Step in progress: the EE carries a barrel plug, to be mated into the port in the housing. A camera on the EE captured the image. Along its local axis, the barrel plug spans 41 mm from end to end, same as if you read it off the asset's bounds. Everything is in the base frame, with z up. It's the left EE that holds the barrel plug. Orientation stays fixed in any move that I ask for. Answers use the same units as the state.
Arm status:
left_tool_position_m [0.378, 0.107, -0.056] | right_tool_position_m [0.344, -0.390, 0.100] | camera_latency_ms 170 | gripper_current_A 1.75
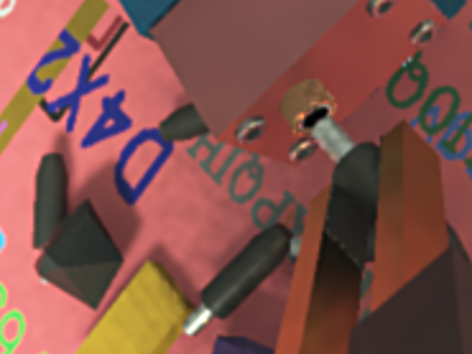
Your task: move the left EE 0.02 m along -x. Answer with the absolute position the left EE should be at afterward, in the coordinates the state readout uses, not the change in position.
[0.358, 0.107, -0.056]
